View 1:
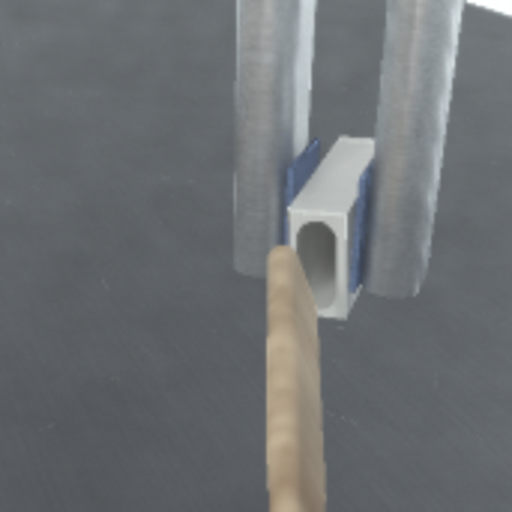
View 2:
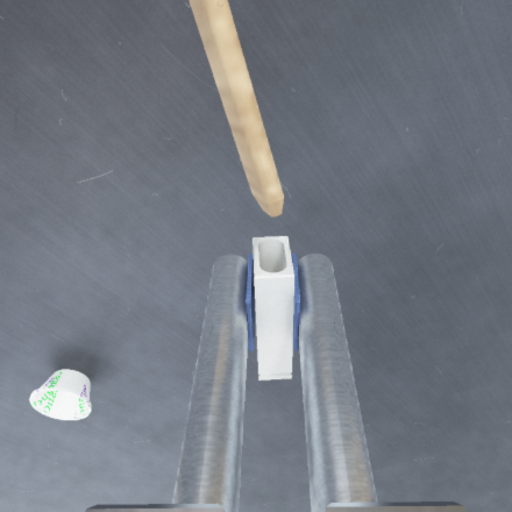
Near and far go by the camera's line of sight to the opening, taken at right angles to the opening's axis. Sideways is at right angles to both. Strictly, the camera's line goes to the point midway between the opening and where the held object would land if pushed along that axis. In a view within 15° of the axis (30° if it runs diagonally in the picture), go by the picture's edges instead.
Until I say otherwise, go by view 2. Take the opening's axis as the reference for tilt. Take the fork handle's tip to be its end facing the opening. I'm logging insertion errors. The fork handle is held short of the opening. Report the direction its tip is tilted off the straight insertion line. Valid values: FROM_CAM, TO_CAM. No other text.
TO_CAM
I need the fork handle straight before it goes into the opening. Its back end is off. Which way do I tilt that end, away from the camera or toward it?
Toward the camera.
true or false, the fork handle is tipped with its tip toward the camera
true
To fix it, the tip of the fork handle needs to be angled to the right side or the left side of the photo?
It needs to be angled to the left side.
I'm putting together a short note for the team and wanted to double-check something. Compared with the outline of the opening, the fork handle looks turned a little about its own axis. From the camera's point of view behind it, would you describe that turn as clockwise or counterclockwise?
Counterclockwise
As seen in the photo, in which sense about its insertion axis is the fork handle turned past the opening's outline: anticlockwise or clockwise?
anticlockwise
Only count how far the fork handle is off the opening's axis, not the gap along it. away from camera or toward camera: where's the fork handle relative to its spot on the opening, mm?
toward camera, 6.6 mm
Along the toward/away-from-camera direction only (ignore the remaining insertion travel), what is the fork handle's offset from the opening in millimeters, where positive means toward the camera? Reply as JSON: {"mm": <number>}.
{"mm": 6.6}
